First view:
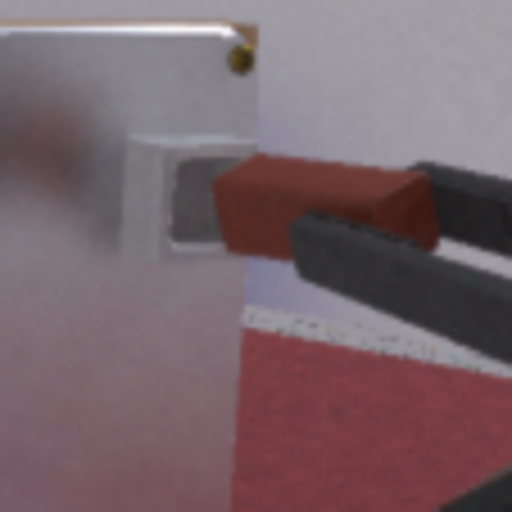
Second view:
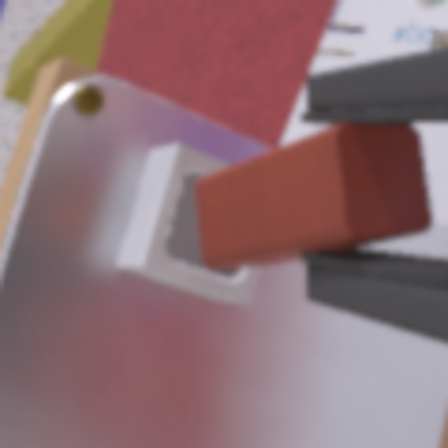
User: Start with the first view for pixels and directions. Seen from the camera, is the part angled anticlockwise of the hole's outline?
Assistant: Yes
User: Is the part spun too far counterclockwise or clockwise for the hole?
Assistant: Counterclockwise
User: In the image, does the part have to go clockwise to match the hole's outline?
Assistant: Yes.
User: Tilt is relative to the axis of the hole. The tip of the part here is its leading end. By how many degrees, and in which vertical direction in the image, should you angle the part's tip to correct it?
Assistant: 4° up
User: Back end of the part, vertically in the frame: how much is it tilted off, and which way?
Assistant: 4°, up
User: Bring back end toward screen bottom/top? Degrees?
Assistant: Toward screen bottom, 4°
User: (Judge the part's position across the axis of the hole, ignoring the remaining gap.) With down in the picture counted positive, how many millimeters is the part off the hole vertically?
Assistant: -1 mm
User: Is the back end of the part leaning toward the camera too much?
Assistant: No
